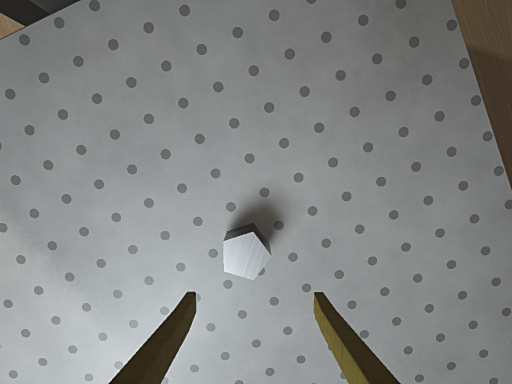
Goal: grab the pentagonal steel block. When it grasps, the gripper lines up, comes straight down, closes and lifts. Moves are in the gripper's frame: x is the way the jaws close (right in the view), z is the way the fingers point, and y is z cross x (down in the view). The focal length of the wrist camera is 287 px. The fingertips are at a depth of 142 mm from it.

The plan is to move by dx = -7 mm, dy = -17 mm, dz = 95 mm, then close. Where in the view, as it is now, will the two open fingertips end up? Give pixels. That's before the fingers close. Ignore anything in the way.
(211, 222) and (282, 222)

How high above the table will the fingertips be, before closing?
9 mm

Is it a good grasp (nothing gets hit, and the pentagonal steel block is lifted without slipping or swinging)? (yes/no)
no

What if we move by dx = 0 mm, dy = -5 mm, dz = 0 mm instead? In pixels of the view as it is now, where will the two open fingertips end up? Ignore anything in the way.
(196, 293) and (314, 293)

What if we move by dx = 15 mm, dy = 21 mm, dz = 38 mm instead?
(232, 302) and (324, 302)
